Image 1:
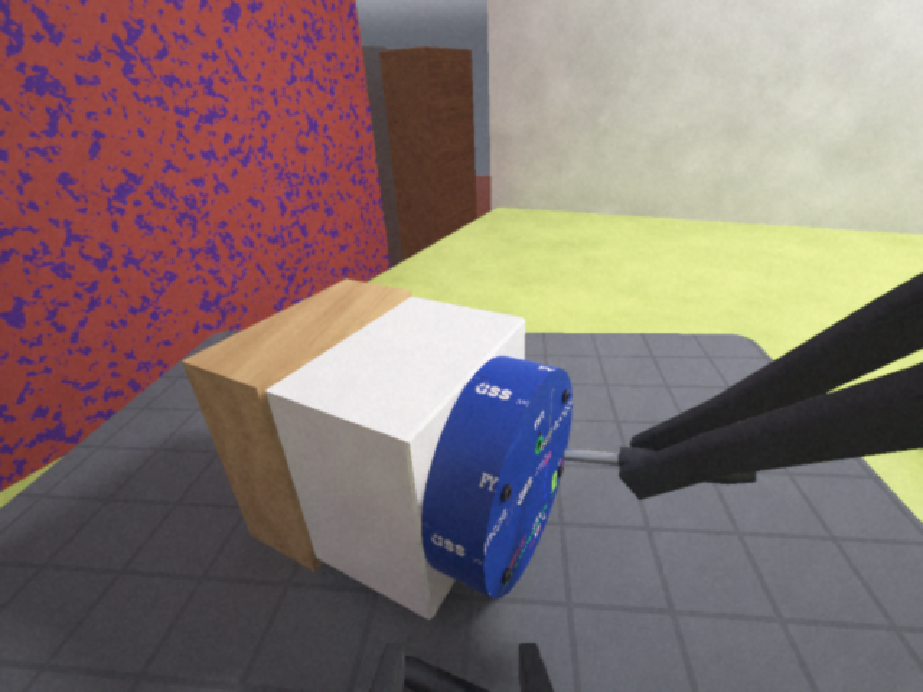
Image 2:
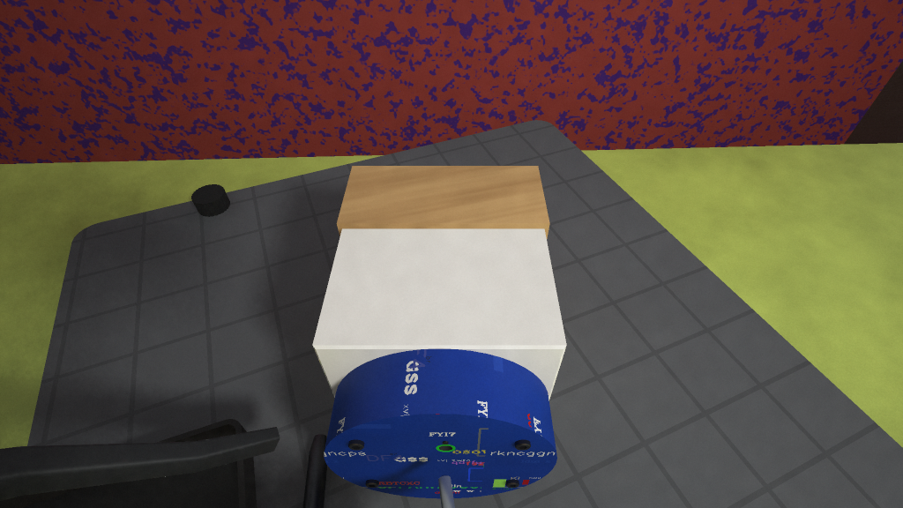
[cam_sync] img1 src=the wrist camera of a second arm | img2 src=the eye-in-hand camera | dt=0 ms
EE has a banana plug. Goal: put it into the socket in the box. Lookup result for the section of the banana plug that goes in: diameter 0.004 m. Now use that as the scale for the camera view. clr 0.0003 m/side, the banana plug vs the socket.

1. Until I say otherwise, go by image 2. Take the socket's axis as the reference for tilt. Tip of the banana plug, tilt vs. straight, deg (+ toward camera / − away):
-8°
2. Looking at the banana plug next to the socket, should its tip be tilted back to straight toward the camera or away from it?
Its tip should be tilted back toward the camera.
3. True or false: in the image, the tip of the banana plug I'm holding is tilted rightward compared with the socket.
False
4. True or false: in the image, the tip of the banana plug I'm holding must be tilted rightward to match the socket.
True
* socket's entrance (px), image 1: x=539, y=445
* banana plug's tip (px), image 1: x=563, y=454
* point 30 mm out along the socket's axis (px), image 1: x=629, y=473
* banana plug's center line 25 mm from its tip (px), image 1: x=643, y=462
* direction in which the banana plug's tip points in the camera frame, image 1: [-0.92, 0.00, 0.39]
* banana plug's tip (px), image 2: x=444, y=477
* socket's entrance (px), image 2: x=445, y=448
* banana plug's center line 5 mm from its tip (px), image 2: x=446, y=493
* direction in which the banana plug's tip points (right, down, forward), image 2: [-0.16, -0.61, 0.78]
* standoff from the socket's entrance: 8.8 mm
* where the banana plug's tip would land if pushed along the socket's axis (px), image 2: x=444, y=448
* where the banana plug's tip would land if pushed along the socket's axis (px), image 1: x=538, y=446
